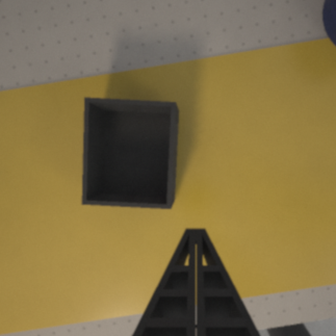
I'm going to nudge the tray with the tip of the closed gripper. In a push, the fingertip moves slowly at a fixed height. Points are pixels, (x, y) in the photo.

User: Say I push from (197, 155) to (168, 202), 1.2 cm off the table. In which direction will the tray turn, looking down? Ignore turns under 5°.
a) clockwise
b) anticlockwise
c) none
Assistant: a

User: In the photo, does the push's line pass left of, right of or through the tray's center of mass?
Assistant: Right of it

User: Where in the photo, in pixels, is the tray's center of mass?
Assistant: (135, 154)

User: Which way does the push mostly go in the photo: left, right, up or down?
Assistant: down
